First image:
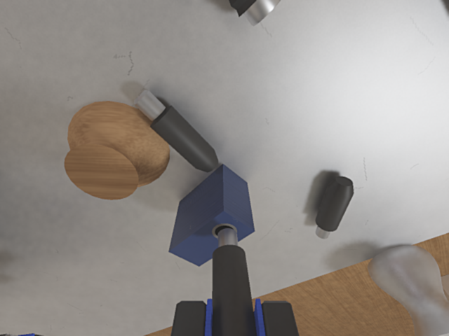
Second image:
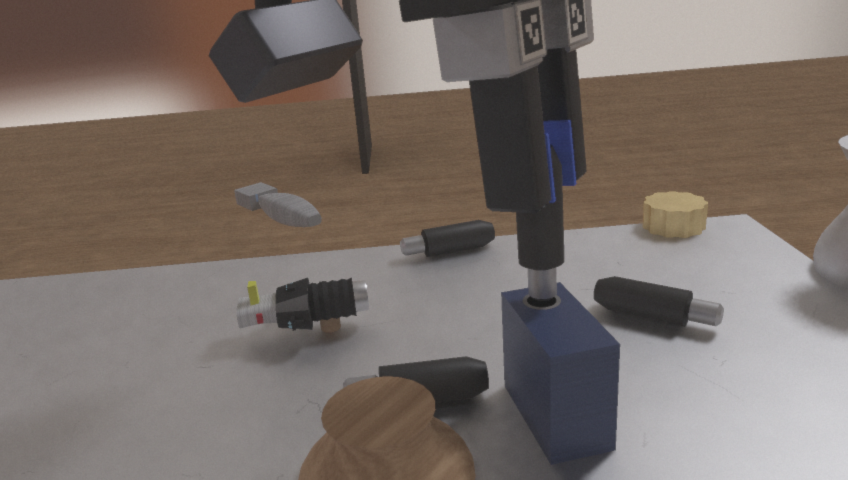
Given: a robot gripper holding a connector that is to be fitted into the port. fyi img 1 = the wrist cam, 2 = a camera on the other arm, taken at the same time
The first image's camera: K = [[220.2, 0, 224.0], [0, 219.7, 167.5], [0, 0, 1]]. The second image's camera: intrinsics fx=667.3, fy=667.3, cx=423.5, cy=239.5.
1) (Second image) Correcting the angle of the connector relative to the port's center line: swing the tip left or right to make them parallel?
Left
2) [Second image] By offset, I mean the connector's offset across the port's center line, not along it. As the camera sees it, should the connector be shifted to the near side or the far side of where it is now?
the near side
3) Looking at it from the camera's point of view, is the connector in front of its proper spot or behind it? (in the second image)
behind
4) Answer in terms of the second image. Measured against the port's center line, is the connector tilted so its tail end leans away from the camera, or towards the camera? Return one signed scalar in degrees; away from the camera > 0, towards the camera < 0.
3
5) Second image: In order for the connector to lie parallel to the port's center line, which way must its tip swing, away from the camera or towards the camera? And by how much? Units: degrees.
Away, 3°
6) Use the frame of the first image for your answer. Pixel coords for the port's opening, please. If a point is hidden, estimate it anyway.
[224, 231]
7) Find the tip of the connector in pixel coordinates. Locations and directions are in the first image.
[227, 232]
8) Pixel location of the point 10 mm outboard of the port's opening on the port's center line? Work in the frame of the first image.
[224, 247]
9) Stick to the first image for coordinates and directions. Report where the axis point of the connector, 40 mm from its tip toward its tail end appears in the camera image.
[232, 314]
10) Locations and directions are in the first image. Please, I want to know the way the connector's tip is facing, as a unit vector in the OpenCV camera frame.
[-0.04, -0.54, 0.84]
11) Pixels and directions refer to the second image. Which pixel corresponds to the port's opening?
[541, 300]
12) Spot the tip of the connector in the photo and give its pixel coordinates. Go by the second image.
[542, 296]
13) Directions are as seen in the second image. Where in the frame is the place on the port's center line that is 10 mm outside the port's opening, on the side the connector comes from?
[541, 275]
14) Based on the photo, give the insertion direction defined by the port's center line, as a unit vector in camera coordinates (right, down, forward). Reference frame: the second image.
[0.08, 0.92, 0.38]
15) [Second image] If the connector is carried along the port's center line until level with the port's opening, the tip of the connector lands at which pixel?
[542, 298]
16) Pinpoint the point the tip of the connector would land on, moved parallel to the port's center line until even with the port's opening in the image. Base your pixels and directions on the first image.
[227, 231]
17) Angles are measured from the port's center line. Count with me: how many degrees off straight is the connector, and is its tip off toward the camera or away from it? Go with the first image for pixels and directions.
3 degrees, away from the camera.
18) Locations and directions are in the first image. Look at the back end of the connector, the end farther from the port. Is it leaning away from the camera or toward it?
Toward it
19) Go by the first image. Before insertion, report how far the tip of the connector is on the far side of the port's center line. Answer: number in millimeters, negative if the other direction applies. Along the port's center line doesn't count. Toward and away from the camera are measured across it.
-0.2
